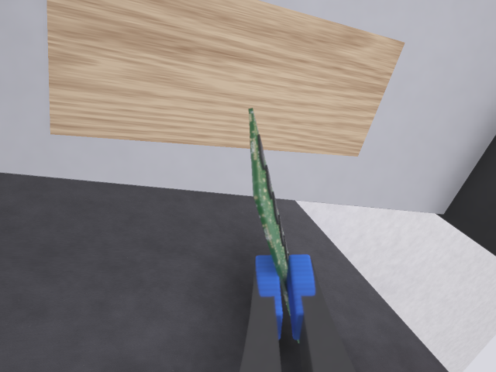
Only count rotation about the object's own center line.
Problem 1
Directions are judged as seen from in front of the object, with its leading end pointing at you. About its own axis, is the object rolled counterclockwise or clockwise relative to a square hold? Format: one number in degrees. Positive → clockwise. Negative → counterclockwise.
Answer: 12
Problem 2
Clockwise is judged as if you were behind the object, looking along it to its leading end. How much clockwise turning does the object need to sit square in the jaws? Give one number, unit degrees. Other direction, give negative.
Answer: 12
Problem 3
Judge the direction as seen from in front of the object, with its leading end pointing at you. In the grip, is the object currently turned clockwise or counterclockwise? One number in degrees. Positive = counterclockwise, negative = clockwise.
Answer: -12
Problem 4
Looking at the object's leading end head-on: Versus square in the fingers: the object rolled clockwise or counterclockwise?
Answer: Clockwise
